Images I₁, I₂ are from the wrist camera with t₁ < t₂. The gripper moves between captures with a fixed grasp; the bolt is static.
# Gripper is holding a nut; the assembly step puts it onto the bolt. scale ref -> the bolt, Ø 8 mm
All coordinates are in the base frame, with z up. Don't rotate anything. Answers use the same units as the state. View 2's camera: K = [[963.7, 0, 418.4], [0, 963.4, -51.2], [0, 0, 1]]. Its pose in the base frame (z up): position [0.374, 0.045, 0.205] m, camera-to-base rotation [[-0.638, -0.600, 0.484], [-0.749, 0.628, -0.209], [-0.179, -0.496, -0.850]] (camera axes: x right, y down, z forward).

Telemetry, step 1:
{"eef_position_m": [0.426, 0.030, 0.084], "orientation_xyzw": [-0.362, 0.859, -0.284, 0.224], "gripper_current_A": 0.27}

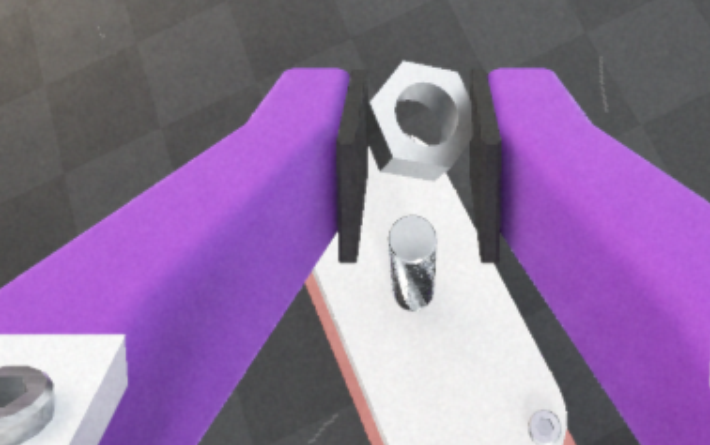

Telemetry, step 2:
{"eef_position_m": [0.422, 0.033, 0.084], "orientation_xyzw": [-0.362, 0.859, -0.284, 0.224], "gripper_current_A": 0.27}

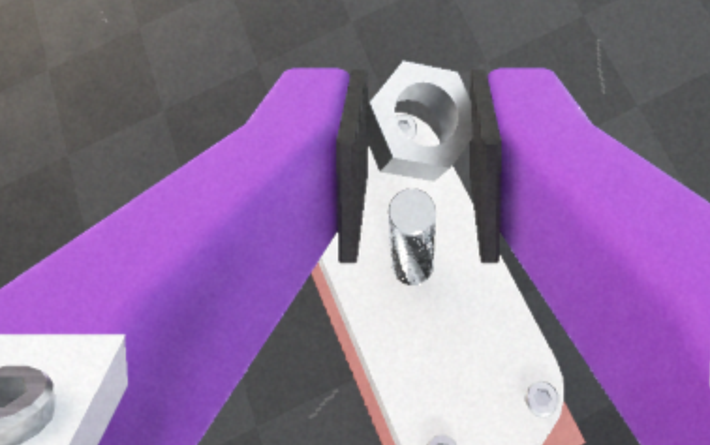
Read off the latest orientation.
[-0.362, 0.859, -0.284, 0.224]
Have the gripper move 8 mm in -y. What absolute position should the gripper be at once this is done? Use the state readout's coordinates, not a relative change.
[0.422, 0.025, 0.084]
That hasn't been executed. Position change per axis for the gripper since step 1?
[-0.004, 0.003, 0.000]
